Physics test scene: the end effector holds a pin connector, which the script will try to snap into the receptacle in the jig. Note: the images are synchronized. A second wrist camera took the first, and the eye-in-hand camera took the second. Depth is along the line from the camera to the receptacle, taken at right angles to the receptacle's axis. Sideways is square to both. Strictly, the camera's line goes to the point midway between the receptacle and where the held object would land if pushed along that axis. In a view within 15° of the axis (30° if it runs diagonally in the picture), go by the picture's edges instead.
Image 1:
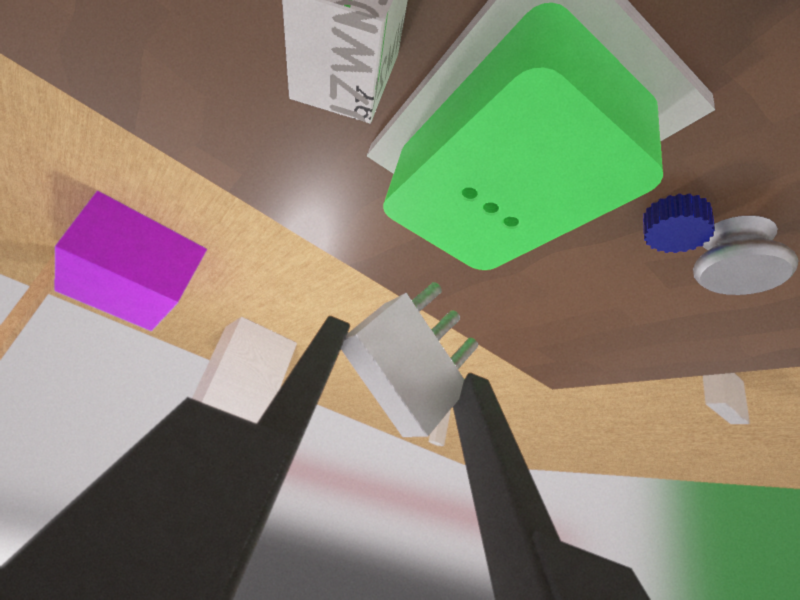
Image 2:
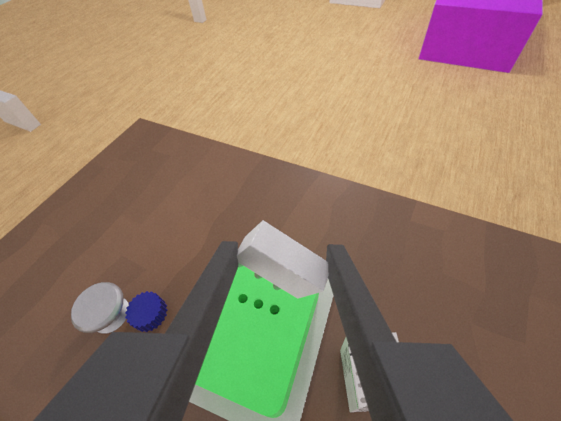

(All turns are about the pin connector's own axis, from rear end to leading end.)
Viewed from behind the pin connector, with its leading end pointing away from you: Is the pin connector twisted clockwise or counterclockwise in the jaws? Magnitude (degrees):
23.1° clockwise
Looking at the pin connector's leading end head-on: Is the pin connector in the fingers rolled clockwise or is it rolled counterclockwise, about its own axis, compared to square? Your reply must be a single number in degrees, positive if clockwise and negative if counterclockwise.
-23.1
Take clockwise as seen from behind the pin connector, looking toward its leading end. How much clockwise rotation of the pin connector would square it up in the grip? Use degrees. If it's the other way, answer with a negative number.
-23.1
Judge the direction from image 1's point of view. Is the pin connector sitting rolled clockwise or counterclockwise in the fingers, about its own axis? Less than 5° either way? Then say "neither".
Clockwise
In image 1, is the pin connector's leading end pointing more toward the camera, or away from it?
Away
